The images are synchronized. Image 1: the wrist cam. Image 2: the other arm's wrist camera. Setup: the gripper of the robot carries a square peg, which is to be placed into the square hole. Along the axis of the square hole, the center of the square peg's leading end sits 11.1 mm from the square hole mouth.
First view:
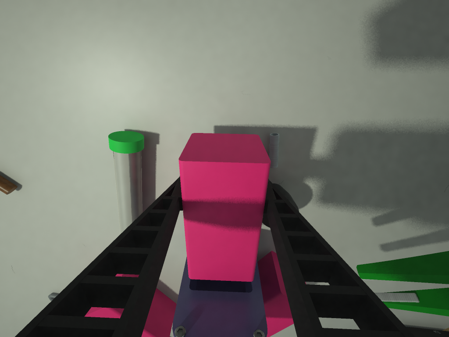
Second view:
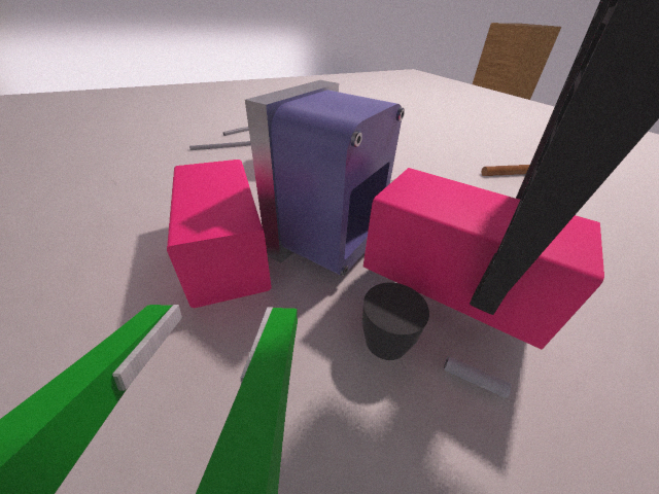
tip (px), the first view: [221, 252]
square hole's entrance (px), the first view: [221, 262]
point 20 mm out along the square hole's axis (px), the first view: [222, 243]
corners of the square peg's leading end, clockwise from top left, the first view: [196, 230], [248, 231], [254, 281], [187, 279]
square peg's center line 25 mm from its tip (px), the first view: [222, 226]
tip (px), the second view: [386, 217]
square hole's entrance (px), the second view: [367, 210]
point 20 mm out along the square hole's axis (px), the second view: [401, 223]
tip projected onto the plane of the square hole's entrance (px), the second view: [367, 210]
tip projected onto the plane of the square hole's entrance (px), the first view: [221, 262]
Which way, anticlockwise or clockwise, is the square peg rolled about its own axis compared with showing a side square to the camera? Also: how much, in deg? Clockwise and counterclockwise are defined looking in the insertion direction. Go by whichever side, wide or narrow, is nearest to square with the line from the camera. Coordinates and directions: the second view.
35° anticlockwise
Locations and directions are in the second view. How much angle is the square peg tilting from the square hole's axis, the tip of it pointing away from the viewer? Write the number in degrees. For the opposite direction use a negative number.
0
